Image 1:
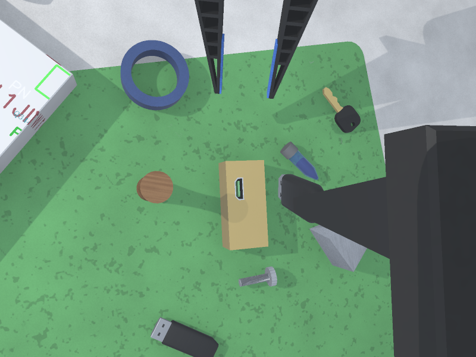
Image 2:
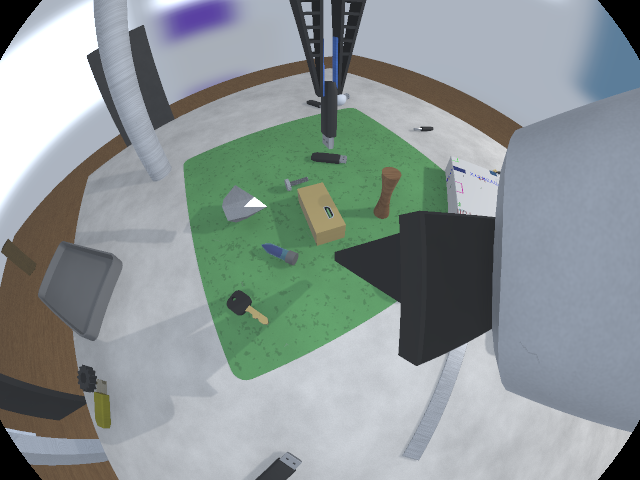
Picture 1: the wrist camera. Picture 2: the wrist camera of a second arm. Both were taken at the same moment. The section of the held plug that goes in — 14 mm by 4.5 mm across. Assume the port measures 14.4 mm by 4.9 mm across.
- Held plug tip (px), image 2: (328, 145)
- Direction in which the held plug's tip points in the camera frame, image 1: [-0.23, -0.14, 0.96]
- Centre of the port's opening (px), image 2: (329, 212)
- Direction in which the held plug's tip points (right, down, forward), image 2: [0.00, 0.71, 0.70]
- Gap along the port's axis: 74 mm
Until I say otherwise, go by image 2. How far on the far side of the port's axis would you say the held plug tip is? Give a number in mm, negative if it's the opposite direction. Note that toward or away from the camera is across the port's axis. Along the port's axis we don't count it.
0
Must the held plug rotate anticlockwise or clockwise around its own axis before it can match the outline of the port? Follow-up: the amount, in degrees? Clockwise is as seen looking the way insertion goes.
0.9° anticlockwise
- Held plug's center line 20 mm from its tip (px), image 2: (328, 119)
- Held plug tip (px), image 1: (282, 187)
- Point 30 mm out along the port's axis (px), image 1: (253, 188)
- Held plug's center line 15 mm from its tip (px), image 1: (292, 192)
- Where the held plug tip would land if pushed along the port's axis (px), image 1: (240, 189)
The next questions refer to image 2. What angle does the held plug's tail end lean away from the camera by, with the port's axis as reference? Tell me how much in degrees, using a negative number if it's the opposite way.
11.3
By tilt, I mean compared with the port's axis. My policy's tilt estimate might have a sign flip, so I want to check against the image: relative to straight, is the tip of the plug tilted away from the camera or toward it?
The tip is tilted toward the camera.
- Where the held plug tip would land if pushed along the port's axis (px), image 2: (328, 212)
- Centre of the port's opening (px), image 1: (239, 188)
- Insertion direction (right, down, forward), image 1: [-0.31, 0.04, 0.95]
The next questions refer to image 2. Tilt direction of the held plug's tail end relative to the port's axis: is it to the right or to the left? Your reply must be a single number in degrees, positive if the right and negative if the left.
0.8
